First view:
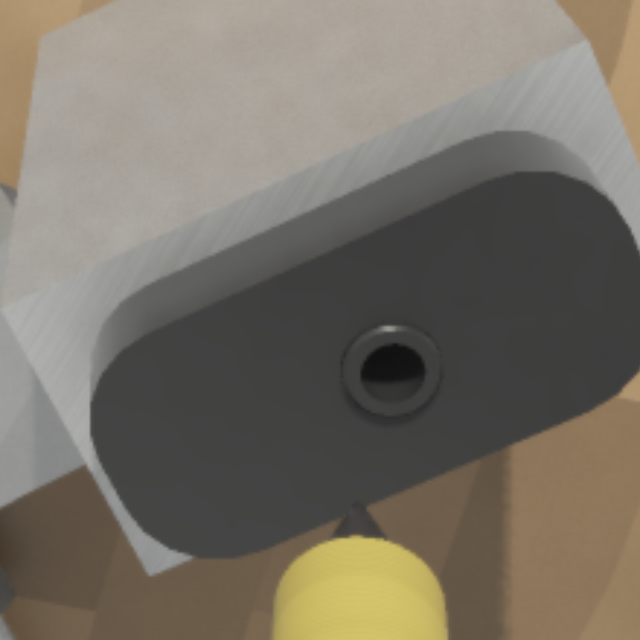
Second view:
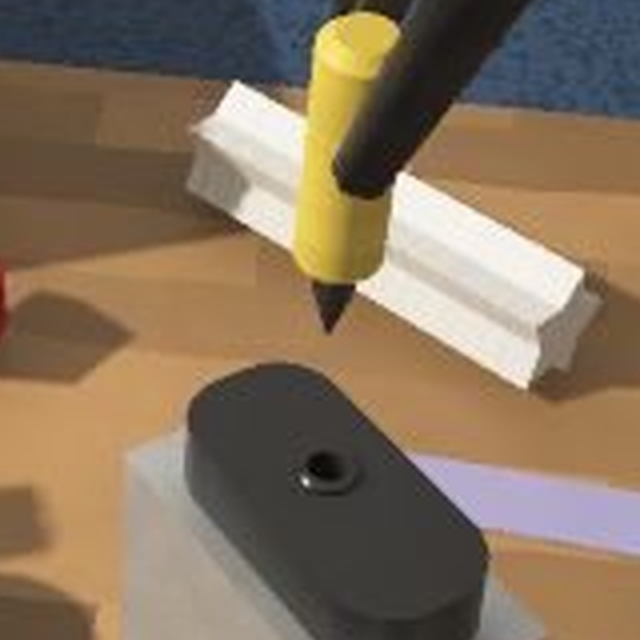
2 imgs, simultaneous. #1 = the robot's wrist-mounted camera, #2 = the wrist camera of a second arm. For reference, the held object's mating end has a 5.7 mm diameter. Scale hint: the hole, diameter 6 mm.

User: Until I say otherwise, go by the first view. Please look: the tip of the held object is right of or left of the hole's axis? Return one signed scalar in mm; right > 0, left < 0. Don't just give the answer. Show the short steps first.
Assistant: Leading end at (358, 506), hole at (393, 373)
Gap along the axis ≈ 31.9 mm
Pushed straight in, it lands at (320, 341)
Its miss has a component of 62.2 px left
Scale that way ≈ 10.95 px/mm
Offset = 62.2 / 10.95 = 5.7 mm
Answer: -5.7

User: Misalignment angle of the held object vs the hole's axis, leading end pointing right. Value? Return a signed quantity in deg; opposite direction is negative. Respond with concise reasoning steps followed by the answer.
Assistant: Leading end at (358, 506)
10 mm back along its center line: (358, 572)
If it were straight, that would be at (373, 572)
The difference has a component of 14.2 px left
At about 13.91 px/mm, that's 14.2 / 13.91 = 1.0 mm
Its rear end leans asin(1.0 / 10) = 6° that way, so its leading end points right
Answer: +6

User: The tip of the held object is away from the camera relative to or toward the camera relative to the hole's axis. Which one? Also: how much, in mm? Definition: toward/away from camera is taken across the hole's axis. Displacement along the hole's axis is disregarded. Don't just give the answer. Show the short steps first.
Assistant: The first view: leading end at (358, 506), hole at (393, 373)
The second view: leading end at (327, 332), hole at (327, 466)
Let g be the gap along the axis, d the offset away from the first view's camera, and s the offset to the right in the first view
s ≈ -5.7 mm
In the first view it looks 9.0 mm out along the axis: 0.43 g + 0.9 d + 0.03 s = 9.0
In the second view it looks 17.6 mm out along the axis: 0.71 g + 0.35 d + 0.61 s = 17.6
Solving: g = 32.3 mm, d = -5.2 mm
Answer: Toward, 5.2 mm
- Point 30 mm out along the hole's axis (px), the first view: (441, 531)
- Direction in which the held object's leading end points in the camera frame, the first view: [0.10, -0.38, 0.92]
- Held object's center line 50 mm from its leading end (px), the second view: (365, 44)
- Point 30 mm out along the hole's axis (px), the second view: (341, 308)
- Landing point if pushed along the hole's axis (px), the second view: (312, 502)

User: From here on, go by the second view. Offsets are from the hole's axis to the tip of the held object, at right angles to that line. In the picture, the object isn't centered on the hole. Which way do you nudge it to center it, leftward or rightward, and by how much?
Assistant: Rightward, 1.6 mm

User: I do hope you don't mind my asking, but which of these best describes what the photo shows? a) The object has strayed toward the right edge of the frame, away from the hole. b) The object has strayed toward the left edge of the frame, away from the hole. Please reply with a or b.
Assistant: b
